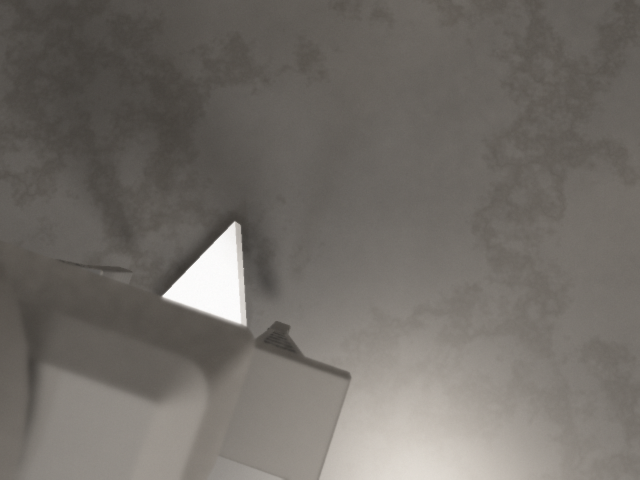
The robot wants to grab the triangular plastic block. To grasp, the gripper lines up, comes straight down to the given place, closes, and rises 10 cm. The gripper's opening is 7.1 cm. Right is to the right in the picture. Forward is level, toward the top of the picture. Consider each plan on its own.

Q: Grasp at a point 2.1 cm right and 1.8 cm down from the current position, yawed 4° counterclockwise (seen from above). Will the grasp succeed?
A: No.

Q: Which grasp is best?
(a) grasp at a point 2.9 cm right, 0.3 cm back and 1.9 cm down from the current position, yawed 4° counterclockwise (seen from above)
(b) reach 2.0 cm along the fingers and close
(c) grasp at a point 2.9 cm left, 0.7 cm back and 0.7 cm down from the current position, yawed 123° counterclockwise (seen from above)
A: (b)

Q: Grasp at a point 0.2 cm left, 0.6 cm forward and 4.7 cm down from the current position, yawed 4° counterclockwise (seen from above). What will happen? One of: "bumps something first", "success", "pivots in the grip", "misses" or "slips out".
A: bumps something first
